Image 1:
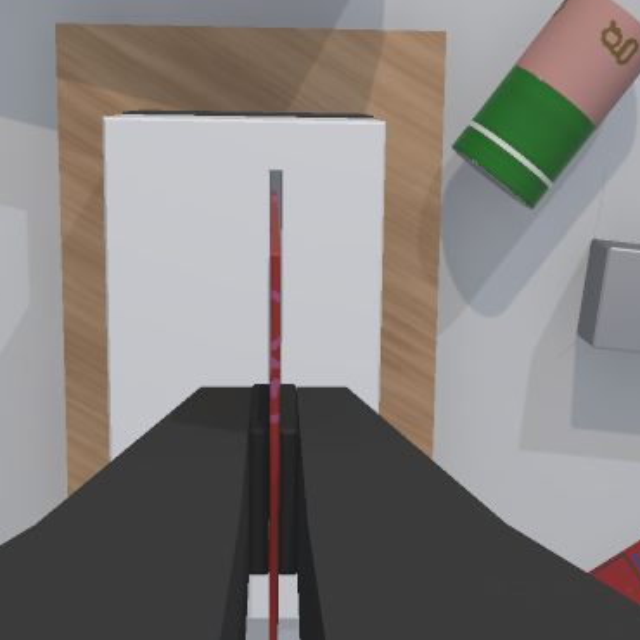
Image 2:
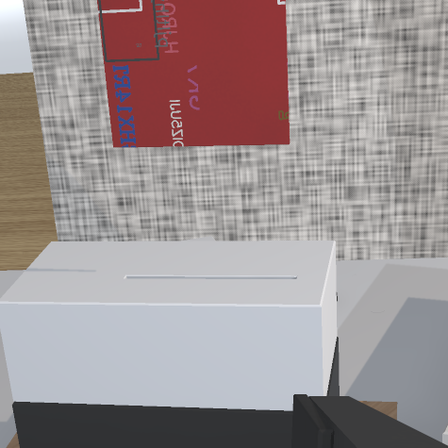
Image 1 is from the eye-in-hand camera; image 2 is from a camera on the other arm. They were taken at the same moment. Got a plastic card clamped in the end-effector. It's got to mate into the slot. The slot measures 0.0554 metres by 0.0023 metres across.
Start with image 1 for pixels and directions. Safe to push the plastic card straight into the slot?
Yes. It's lined up and straight, so push it straight in.
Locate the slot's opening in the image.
[274, 313]
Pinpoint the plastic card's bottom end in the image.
[273, 355]
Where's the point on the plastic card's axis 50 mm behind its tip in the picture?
[273, 435]
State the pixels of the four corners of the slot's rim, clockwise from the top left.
[269, 171], [281, 172], [279, 448], [268, 448]
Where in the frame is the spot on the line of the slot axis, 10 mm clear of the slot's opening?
[274, 322]
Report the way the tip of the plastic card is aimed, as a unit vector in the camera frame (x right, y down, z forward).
[-0.06, -0.19, 0.98]
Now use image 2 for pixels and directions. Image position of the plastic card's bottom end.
[199, 145]
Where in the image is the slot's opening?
[209, 277]
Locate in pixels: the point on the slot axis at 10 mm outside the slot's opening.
[206, 247]
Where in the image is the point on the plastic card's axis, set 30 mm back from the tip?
[192, 43]
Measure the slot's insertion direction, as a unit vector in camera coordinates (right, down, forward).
[0.08, 0.89, 0.45]
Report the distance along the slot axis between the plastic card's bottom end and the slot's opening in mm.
42.4 mm
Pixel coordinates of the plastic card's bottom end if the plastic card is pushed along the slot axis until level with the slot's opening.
[209, 276]
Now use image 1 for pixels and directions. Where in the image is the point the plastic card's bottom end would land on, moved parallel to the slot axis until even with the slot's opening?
[273, 312]
